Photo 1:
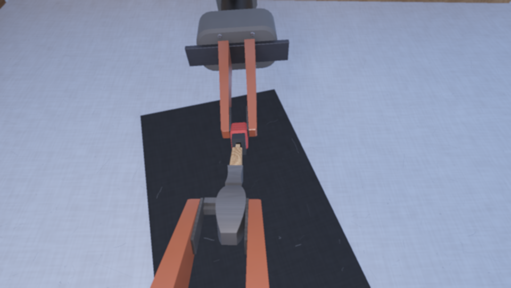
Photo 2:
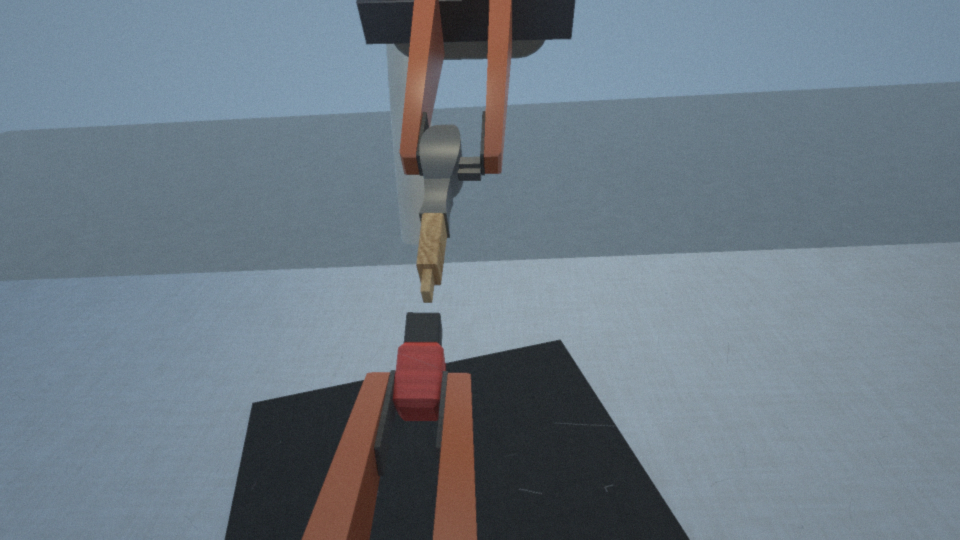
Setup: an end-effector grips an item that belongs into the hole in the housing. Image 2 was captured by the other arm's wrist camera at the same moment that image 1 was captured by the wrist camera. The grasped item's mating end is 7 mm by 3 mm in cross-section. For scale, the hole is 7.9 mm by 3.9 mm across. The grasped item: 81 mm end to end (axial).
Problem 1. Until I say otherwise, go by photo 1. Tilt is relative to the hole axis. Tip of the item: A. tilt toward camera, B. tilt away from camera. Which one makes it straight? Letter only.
B

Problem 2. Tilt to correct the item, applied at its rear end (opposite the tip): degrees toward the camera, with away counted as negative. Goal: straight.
4°

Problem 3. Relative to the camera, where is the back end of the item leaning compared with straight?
Away from the camera

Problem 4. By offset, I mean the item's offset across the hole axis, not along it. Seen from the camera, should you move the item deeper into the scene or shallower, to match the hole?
Deeper

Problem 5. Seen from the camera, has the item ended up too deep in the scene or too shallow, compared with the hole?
Too shallow

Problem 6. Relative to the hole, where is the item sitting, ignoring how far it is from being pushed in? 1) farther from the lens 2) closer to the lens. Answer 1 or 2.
2

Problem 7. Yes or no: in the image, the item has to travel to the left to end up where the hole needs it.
No
